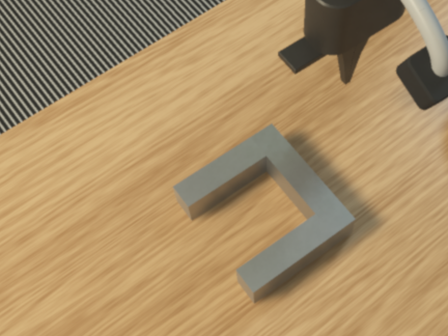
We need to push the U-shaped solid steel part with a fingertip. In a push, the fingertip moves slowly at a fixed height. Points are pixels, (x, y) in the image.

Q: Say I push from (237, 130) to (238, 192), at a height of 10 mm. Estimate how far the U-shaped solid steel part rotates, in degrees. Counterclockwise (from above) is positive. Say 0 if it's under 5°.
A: 12
